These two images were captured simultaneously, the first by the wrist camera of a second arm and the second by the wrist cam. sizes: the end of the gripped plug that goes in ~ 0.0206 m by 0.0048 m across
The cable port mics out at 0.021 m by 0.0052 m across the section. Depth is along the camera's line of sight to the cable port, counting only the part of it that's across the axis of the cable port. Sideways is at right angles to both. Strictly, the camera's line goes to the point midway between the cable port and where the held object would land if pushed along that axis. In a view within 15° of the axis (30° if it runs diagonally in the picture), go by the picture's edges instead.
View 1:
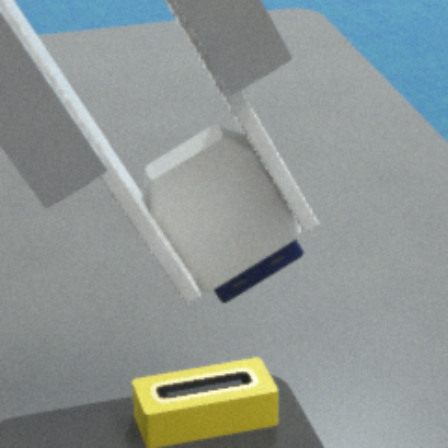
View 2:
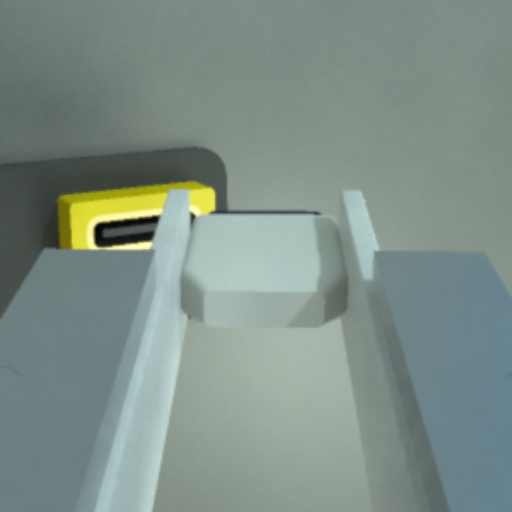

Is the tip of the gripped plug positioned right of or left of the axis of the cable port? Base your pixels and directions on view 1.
right
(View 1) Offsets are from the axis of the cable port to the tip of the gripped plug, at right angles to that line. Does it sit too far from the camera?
Yes.
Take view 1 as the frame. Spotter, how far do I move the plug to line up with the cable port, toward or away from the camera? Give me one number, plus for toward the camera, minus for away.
+7.6 mm
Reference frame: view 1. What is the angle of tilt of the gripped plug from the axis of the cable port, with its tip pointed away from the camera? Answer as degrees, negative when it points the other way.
14
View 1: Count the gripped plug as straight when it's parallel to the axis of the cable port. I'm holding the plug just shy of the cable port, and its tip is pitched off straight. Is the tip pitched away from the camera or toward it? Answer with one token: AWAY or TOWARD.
AWAY
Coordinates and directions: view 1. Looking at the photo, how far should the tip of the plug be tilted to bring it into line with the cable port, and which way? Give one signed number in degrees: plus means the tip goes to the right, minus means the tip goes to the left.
-24°
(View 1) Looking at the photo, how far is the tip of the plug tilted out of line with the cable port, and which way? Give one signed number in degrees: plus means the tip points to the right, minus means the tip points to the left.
24°
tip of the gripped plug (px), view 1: [260, 274]
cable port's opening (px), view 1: [204, 385]
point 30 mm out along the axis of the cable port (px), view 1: [201, 262]
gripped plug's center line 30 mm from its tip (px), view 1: [200, 177]
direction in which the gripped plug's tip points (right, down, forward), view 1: [0.44, 0.74, 0.51]
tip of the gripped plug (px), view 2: [264, 223]
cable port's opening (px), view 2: [146, 229]
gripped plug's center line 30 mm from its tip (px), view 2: [264, 289]
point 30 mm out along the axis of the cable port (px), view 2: [209, 264]
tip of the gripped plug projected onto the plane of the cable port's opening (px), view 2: [212, 201]
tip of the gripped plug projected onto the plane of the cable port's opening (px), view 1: [261, 364]
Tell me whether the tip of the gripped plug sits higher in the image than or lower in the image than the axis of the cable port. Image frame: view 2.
higher
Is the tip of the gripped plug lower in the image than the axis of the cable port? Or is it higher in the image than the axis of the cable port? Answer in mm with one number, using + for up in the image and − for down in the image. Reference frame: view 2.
10.5
